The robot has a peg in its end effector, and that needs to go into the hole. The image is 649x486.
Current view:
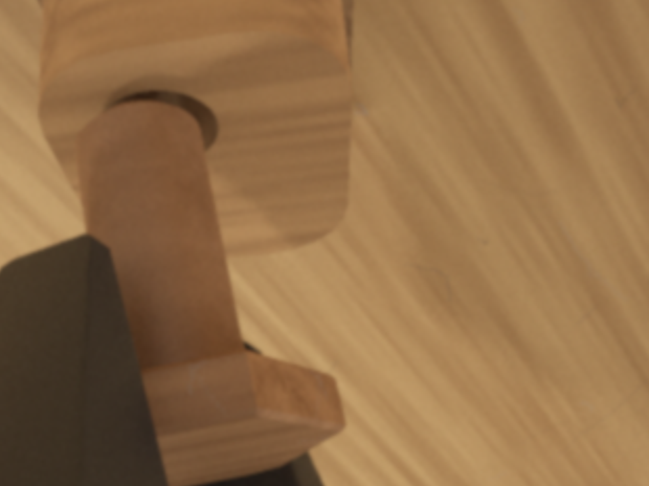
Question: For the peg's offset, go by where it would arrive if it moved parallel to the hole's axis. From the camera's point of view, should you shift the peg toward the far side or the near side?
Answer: The far side

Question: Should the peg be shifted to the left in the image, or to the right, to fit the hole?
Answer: It should be shifted to the right.

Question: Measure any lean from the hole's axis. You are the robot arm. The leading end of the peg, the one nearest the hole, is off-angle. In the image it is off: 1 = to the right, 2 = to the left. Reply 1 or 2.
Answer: 2
